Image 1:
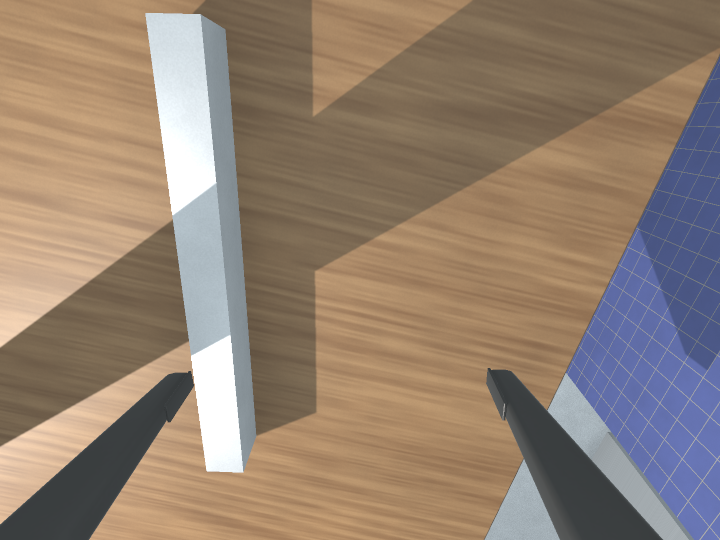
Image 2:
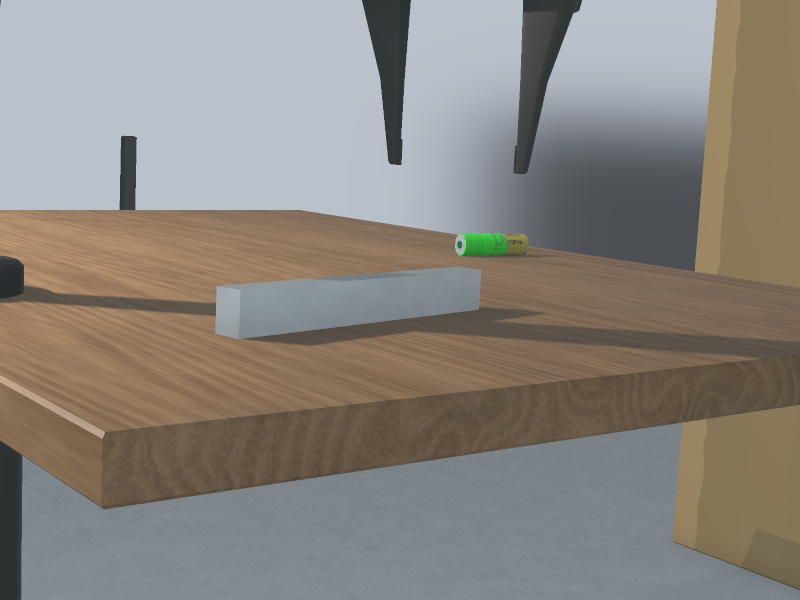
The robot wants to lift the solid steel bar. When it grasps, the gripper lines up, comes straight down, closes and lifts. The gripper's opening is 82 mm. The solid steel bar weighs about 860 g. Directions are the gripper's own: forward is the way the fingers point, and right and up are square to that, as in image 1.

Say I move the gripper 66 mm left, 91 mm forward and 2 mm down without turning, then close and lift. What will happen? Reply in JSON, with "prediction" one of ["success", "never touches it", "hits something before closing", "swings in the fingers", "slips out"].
{"prediction": "success"}
